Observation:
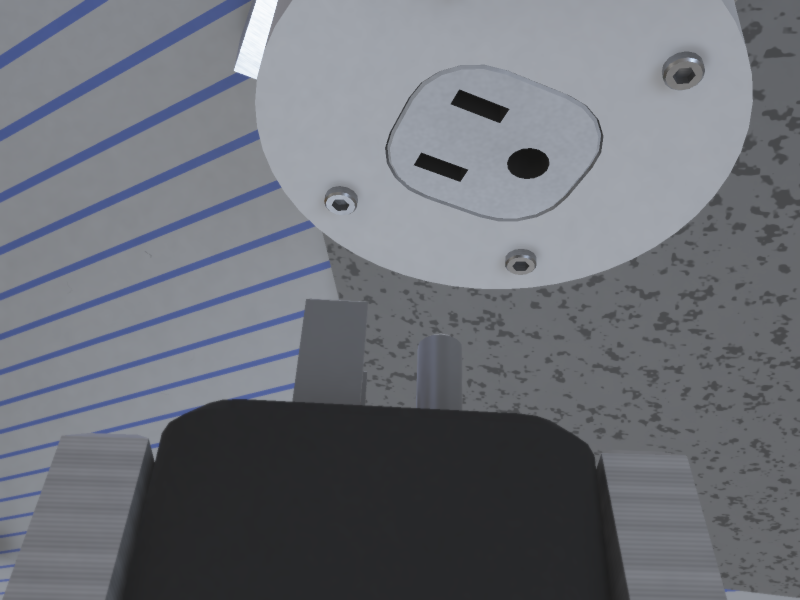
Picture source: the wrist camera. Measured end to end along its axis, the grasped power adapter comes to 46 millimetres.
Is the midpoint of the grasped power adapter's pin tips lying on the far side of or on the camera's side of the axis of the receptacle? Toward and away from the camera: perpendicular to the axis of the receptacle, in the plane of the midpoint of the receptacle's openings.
Camera's side
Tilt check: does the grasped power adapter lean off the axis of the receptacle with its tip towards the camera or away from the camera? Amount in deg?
Away, 1°
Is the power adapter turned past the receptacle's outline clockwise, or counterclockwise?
counterclockwise
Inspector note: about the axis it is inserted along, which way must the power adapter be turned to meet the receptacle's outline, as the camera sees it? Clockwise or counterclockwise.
clockwise
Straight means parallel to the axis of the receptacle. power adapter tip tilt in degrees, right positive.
-2
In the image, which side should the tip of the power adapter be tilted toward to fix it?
Right
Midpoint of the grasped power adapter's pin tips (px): (385, 341)
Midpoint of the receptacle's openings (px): (492, 150)
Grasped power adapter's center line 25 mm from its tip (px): (372, 564)
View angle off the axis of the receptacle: 43°
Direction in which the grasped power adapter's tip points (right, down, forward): [0.04, -0.79, 0.62]
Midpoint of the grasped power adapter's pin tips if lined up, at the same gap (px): (487, 390)
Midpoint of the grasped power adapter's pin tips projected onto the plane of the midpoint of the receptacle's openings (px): (411, 97)
